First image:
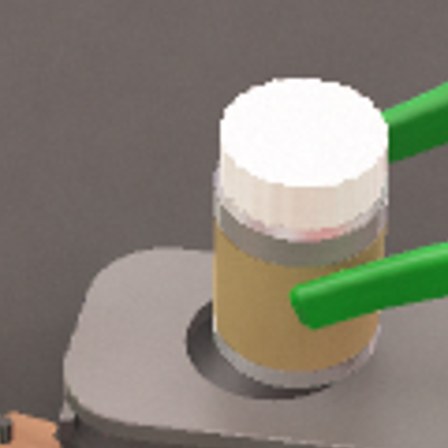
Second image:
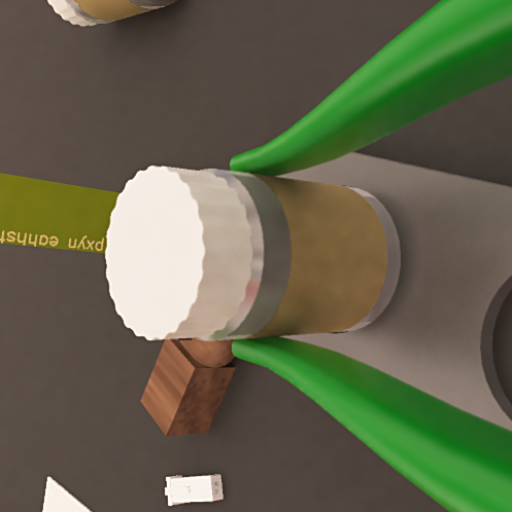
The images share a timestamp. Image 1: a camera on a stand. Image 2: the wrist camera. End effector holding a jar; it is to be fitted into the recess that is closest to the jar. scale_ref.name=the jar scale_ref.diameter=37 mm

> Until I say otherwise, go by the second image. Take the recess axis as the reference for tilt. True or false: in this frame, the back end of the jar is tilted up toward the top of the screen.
False
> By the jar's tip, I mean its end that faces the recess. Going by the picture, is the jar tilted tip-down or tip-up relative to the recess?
tip-up
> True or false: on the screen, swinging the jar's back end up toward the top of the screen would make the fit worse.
False
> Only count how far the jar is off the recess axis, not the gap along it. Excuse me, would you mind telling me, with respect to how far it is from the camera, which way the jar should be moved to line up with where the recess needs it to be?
Farther from the camera
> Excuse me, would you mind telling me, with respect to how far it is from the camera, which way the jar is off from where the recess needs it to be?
Too near the camera
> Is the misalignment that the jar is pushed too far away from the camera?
No
